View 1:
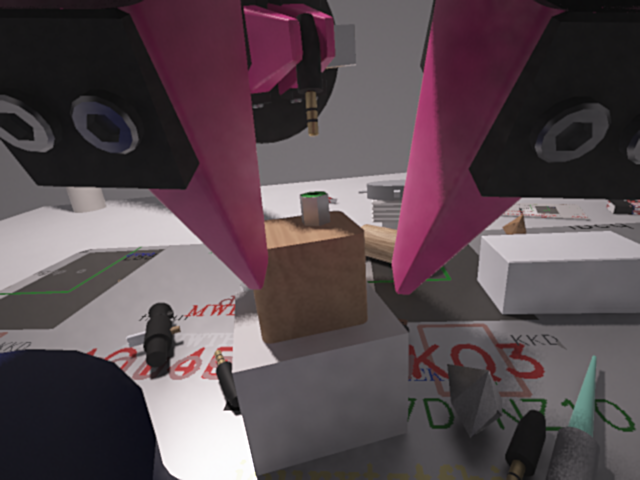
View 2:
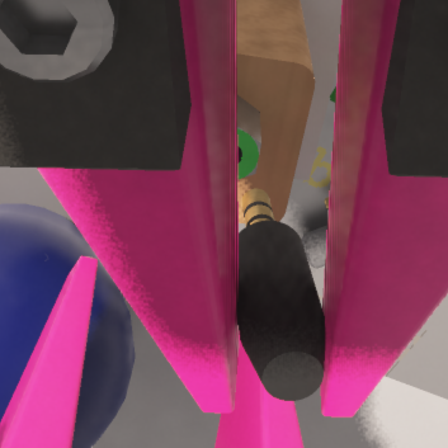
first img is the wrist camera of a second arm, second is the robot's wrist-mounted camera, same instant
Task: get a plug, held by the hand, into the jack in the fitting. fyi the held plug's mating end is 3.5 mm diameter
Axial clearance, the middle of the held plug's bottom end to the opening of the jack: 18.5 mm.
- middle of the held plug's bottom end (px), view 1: [313, 135]
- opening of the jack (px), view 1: [313, 194]
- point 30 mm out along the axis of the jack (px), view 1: [304, 98]
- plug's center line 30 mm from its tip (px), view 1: [306, 37]
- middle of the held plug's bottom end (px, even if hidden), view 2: [255, 199]
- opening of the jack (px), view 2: [228, 154]
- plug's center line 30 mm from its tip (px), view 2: [284, 337]
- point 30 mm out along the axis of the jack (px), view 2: [226, 285]
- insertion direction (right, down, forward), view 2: [-0.02, -0.63, 0.77]
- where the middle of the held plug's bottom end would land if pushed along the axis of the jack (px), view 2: [252, 128]
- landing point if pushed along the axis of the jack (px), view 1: [318, 190]
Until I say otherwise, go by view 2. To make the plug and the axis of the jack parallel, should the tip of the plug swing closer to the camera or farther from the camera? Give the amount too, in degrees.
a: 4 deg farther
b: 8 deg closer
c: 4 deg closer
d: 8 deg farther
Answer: b
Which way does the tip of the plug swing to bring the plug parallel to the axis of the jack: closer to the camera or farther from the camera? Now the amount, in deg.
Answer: closer, 8 deg
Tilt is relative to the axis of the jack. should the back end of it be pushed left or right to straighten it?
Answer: left
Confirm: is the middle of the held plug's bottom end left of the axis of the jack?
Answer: no
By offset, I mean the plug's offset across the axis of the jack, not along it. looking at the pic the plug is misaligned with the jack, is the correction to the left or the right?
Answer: to the left
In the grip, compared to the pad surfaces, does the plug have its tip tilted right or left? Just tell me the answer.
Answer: left
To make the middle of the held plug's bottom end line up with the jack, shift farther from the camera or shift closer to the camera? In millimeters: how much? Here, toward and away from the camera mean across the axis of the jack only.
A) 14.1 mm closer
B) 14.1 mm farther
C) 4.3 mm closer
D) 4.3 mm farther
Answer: D
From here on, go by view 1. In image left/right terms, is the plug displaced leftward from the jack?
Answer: No
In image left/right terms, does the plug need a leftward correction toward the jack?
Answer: Yes
